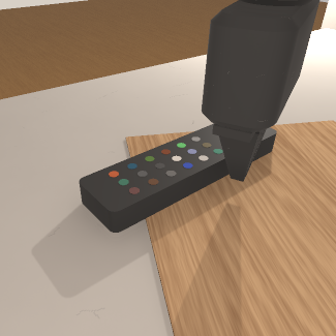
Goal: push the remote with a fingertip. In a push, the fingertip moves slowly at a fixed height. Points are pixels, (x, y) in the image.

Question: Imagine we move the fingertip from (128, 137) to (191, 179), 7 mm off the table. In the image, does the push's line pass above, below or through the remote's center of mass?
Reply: Below it

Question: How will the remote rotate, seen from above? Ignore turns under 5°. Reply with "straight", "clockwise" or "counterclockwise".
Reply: counterclockwise
